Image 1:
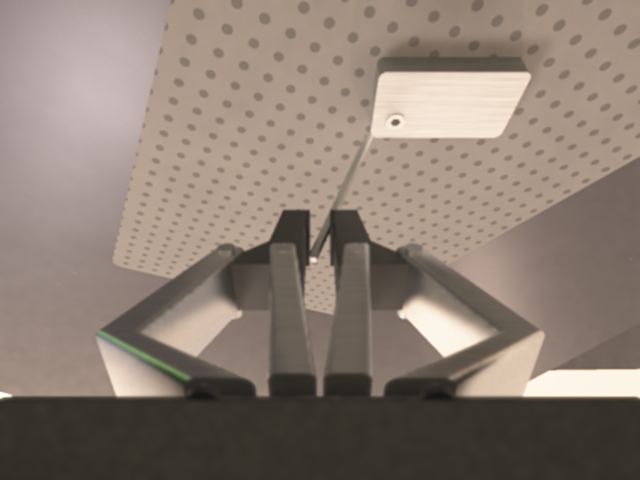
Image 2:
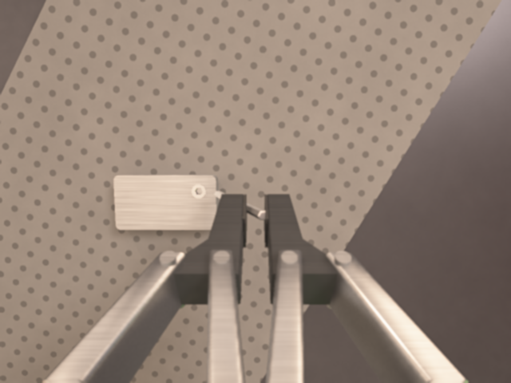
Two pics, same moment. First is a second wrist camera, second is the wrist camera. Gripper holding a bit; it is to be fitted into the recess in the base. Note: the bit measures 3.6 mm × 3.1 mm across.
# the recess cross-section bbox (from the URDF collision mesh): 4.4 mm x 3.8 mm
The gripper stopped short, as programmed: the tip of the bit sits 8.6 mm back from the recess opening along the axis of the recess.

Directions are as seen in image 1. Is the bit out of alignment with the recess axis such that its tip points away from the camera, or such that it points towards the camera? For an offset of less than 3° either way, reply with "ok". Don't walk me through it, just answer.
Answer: away
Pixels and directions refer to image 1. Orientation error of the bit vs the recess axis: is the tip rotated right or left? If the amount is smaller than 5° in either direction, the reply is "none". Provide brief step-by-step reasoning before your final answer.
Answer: Tip at [369, 135]
50 mm back along its center line: [329, 221]
If it were straight, that would be at [379, 230]
The difference has a component of 47.9 px left
At about 2.78 px/mm, that's 47.9 / 2.78 = 17.2 mm
Its back end leans asin(17.2 / 50) = 20° that way, so its tip points right
Answer: right
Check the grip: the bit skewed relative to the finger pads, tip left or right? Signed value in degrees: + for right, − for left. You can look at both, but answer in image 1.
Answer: 21
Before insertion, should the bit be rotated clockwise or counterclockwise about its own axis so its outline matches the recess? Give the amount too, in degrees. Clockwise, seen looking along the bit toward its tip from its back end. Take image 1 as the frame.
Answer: Can't tell exactly from this view: somewhere between 14° clockwise and 23° counterclockwise. I'd look again from closer, or from another side.
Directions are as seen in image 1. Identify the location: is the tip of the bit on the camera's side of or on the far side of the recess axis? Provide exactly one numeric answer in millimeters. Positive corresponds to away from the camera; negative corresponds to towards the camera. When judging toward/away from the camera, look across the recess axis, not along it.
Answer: -3.3
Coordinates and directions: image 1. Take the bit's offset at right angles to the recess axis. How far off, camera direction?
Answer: 3.3 mm too close to the camera.
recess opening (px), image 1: [395, 122]
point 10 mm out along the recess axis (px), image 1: [398, 138]
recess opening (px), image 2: [198, 191]
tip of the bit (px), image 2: [217, 193]
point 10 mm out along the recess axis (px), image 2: [195, 193]
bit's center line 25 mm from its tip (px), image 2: [229, 199]
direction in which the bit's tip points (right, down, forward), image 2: [-0.36, -0.11, 0.93]
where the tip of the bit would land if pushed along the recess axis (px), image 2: [219, 192]
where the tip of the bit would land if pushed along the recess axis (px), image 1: [368, 122]
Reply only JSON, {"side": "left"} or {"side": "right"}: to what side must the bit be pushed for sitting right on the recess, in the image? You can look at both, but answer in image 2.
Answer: {"side": "left"}
